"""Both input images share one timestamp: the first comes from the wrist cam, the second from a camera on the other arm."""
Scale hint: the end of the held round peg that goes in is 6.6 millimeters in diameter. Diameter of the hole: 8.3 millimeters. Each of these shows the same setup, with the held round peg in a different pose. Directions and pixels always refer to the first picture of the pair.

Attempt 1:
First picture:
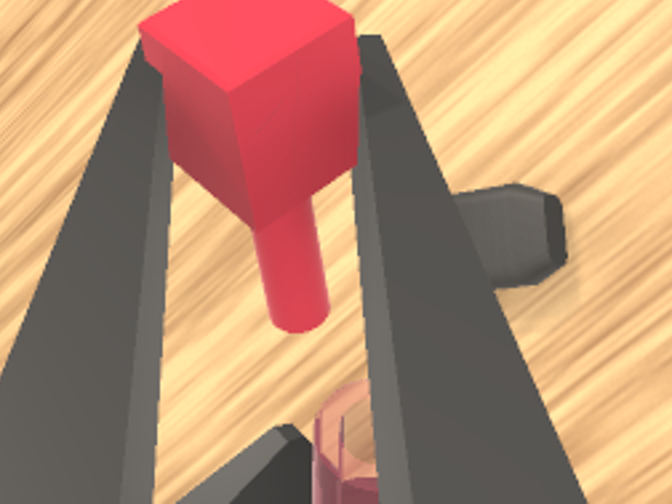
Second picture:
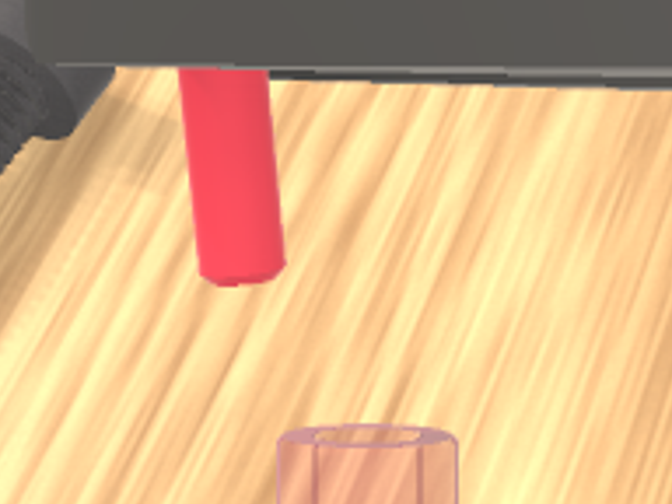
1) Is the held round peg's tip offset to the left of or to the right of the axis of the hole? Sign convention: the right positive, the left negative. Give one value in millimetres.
-9
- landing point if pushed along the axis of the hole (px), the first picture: (299, 389)

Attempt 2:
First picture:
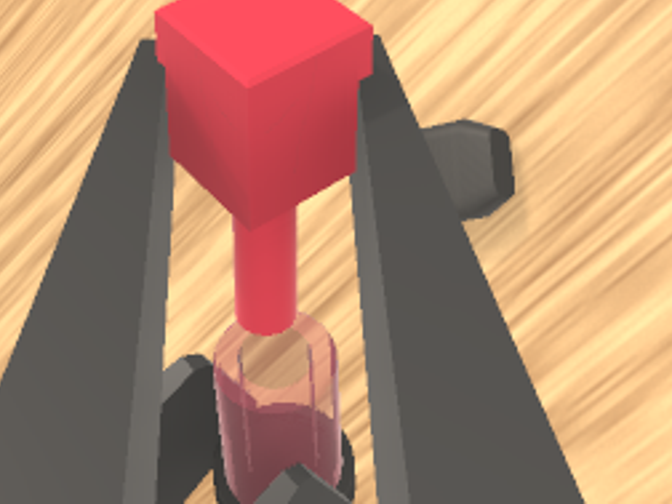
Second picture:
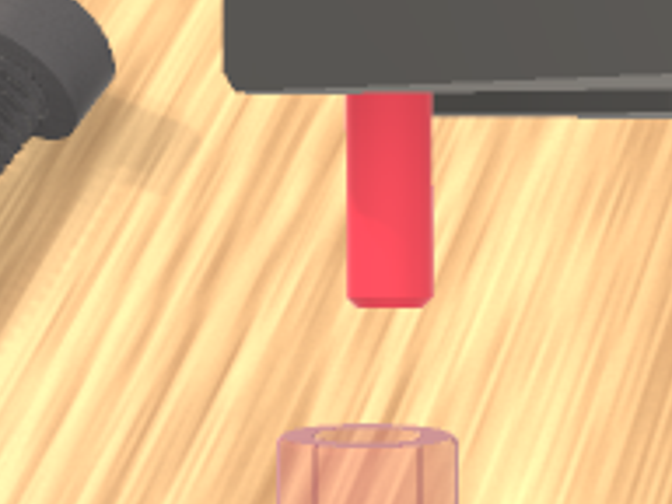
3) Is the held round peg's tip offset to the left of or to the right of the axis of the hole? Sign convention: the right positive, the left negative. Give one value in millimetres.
-1
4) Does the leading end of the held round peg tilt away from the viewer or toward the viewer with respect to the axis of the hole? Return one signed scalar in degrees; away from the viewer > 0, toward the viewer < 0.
-2
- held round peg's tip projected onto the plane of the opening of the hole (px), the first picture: (271, 376)

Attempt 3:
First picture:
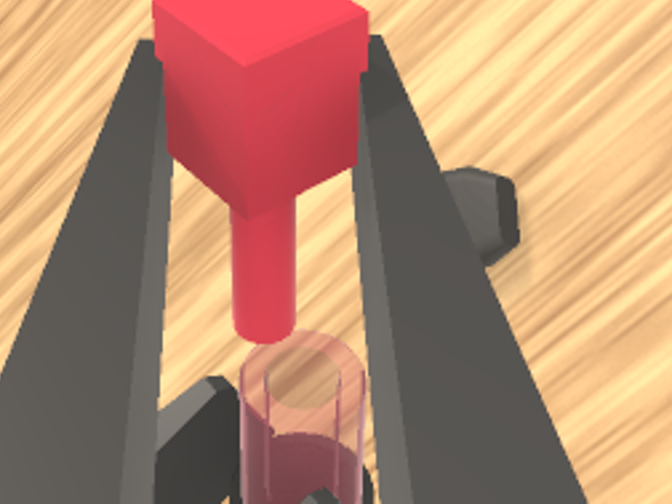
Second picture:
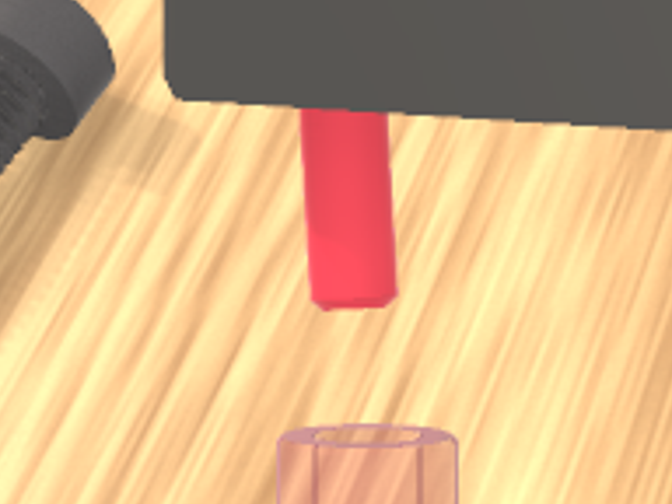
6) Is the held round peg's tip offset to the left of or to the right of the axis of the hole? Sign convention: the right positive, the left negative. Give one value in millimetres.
-4
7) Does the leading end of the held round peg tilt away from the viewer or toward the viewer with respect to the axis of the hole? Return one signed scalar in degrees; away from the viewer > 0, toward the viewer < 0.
-4
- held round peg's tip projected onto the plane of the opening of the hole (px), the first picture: (265, 392)

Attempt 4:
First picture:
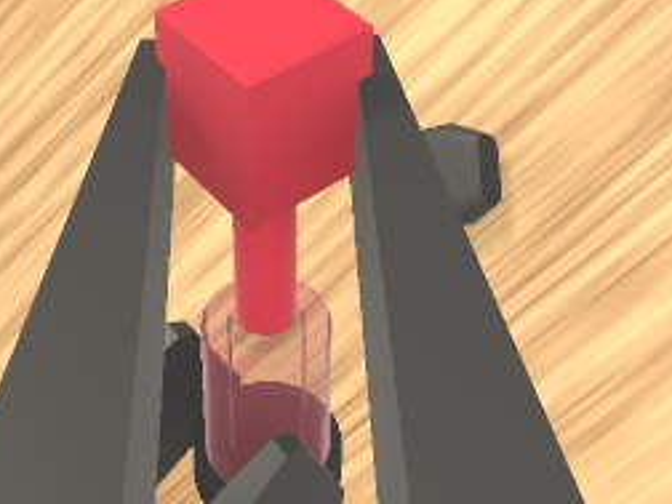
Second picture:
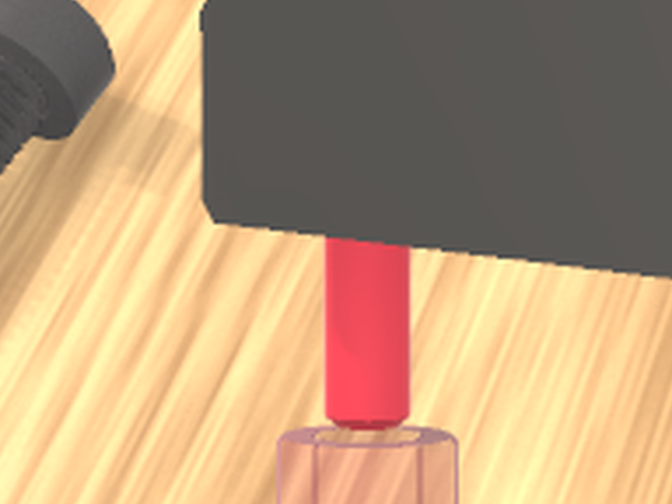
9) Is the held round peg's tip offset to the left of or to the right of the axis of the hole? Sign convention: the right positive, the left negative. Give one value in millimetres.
0
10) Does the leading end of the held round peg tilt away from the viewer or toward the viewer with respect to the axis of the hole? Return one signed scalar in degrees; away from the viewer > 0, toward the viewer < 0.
0
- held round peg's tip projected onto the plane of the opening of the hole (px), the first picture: (266, 321)

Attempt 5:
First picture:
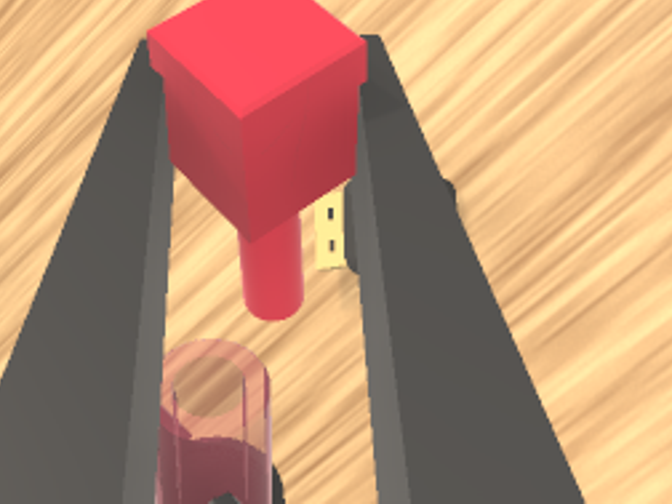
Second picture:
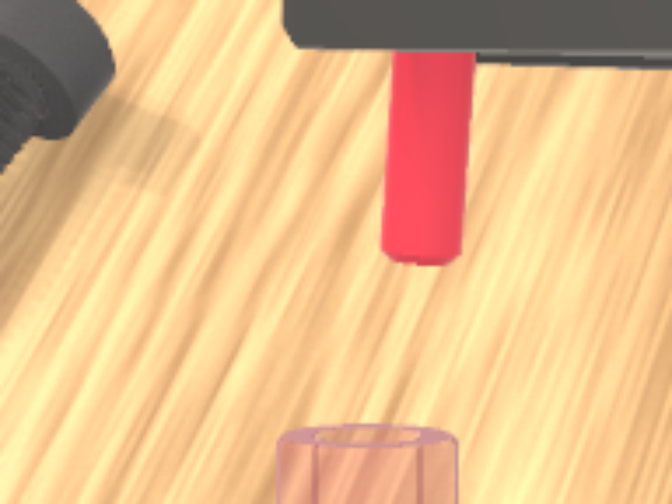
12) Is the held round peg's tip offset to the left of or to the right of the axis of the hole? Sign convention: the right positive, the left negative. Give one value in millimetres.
7
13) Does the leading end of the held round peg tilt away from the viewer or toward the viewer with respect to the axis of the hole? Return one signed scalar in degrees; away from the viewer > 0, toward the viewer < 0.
6
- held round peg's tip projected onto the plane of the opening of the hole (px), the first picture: (274, 382)
